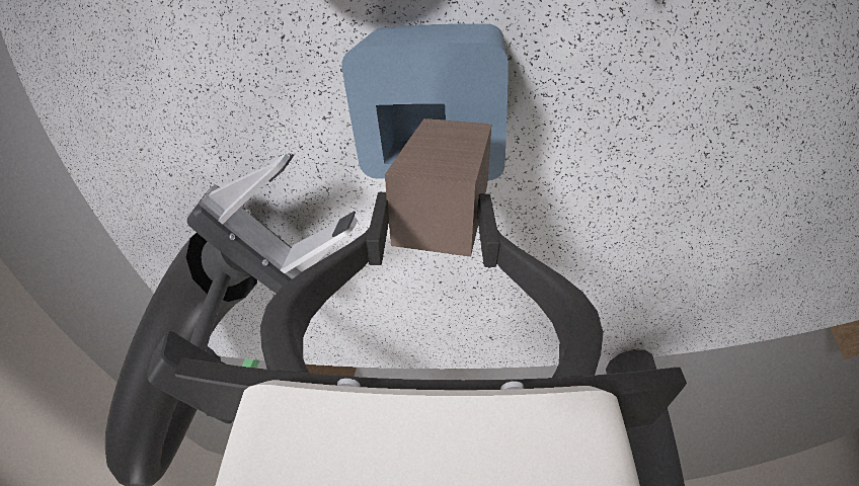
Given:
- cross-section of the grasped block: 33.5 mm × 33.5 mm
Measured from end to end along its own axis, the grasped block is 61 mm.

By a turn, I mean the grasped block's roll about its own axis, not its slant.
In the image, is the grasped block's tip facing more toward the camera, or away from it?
Away
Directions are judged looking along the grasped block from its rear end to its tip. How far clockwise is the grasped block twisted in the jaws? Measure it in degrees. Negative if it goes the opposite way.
-1
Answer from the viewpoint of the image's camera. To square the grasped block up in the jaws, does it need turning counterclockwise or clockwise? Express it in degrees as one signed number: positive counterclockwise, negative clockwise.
-1
